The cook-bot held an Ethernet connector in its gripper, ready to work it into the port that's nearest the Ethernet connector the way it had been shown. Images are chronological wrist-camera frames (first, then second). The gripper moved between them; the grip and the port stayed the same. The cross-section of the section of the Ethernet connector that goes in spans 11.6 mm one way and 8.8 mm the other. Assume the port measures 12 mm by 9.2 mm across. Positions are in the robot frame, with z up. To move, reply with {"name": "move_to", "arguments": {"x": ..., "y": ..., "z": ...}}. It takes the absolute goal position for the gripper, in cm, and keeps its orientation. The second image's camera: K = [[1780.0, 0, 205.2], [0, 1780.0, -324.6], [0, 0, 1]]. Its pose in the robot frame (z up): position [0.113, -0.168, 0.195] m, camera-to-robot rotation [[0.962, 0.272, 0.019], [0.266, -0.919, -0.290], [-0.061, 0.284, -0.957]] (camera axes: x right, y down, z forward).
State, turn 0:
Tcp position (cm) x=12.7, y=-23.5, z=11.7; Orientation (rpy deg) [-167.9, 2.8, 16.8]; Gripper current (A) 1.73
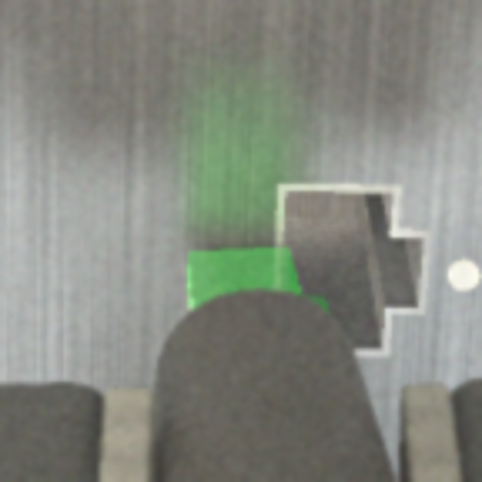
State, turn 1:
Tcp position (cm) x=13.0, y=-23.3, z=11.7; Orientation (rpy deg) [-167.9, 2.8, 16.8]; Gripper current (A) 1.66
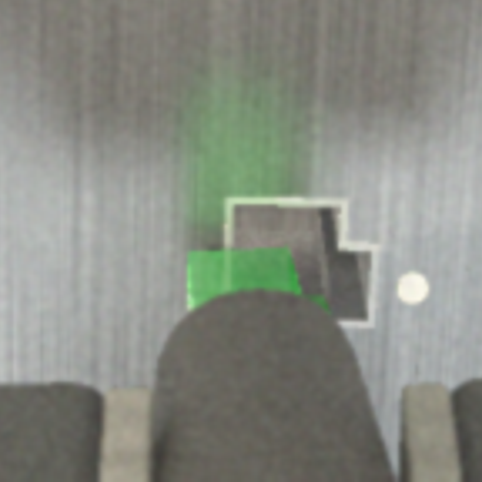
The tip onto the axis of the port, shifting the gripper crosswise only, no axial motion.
{"name": "move_to", "arguments": {"x": 13.2, "y": -23.0, "z": 11.7}}
